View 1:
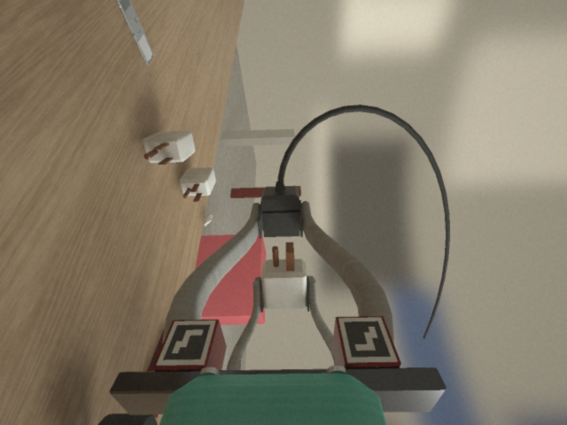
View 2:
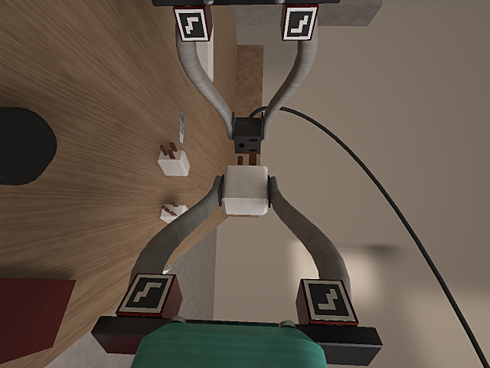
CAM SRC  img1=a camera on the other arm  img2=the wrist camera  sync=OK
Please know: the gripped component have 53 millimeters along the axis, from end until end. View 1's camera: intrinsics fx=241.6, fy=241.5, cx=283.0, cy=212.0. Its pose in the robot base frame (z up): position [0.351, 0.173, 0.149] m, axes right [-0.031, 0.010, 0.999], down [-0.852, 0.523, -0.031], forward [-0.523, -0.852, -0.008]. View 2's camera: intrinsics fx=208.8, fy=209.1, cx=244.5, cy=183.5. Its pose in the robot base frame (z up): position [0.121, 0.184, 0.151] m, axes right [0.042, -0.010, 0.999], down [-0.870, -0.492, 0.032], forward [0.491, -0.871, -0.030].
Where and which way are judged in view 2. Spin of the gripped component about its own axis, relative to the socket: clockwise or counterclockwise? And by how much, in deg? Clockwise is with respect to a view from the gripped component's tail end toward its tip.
0°
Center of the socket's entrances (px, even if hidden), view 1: (282, 229)
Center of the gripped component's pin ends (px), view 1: (282, 247)
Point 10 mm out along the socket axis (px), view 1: (282, 241)
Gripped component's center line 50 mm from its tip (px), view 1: (285, 298)
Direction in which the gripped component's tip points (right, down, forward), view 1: [-0.04, -0.91, -0.41]
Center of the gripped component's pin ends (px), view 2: (247, 157)
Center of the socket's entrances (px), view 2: (247, 145)
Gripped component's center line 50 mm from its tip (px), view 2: (245, 205)
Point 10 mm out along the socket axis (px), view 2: (247, 153)
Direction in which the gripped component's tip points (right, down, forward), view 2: [0.04, -0.80, 0.59]
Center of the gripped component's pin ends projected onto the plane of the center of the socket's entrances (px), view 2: (247, 145)
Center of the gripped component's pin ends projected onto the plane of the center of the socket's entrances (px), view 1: (282, 229)
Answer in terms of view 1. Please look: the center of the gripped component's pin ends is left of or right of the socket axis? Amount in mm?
0.0 mm
